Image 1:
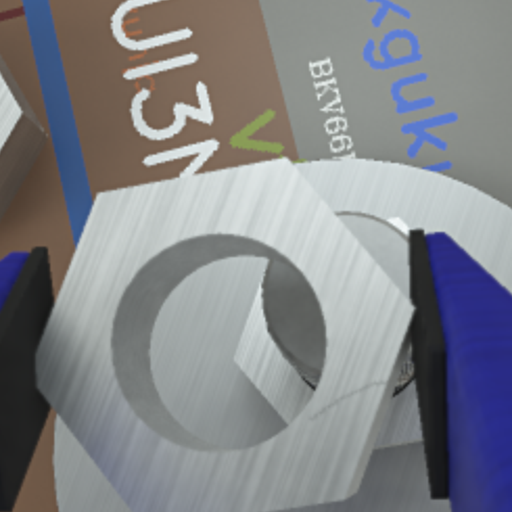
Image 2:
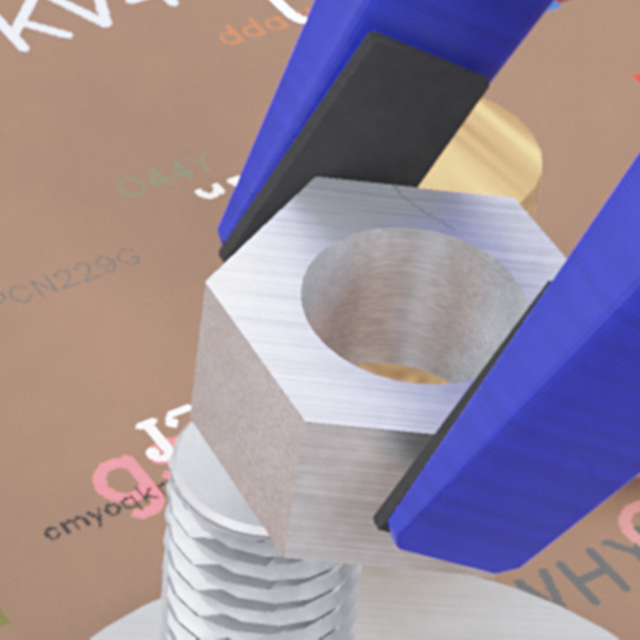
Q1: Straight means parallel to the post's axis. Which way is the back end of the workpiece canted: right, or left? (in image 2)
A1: It's canted right.

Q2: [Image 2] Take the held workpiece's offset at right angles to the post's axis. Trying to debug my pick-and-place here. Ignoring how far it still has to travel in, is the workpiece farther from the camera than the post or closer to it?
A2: Closer

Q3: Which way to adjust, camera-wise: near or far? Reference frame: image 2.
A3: Far.

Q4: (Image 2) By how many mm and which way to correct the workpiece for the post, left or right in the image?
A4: 13.1 mm left

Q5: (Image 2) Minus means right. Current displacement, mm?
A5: -13.1 mm
